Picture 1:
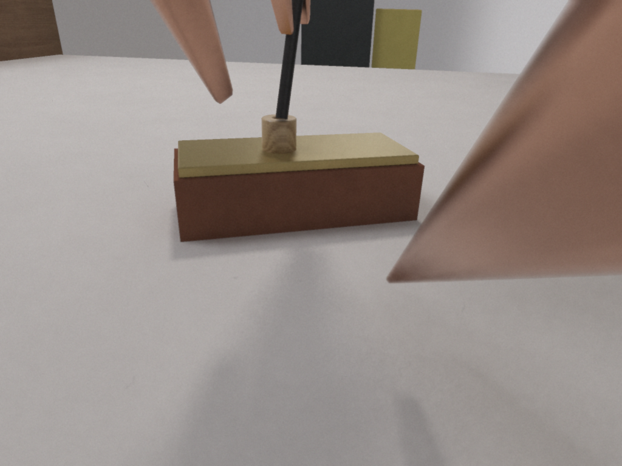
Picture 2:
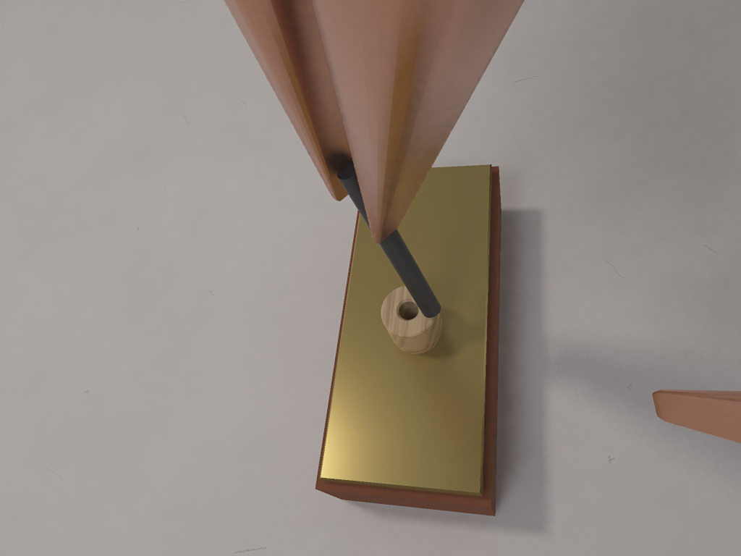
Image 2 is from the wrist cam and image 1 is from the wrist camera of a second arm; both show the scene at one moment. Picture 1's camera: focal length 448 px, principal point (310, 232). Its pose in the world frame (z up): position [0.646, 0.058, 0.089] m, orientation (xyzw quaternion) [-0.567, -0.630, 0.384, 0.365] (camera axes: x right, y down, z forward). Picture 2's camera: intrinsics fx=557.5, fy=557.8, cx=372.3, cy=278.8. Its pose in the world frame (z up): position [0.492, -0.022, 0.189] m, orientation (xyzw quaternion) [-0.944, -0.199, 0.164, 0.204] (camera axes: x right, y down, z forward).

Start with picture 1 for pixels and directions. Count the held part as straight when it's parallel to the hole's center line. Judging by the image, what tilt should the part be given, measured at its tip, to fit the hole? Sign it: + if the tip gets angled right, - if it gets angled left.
8°
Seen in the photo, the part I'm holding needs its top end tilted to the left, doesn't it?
Yes
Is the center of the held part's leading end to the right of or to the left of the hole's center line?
Right
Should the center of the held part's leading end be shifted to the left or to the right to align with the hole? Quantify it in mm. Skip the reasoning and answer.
Left, 1 mm
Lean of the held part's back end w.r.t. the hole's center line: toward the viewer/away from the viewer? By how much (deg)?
Away, 14°
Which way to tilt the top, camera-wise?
Toward the camera.
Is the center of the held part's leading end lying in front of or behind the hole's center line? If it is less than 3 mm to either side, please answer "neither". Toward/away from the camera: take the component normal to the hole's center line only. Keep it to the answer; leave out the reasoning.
In front
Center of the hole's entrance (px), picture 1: (279, 117)
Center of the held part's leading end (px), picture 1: (281, 118)
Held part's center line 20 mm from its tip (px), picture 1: (287, 71)
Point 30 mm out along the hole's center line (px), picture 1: (278, 46)
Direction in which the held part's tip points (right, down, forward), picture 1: [-0.14, 0.97, 0.19]
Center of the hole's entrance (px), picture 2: (408, 309)
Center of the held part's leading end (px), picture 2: (431, 309)
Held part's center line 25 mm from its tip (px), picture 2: (397, 253)
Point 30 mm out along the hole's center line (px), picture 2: (386, 258)
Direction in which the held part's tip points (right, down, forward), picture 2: [0.41, 0.59, 0.69]
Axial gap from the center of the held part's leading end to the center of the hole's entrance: 1 mm
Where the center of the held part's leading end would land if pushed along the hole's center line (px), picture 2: (432, 310)
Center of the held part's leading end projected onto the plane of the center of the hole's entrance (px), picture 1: (281, 120)
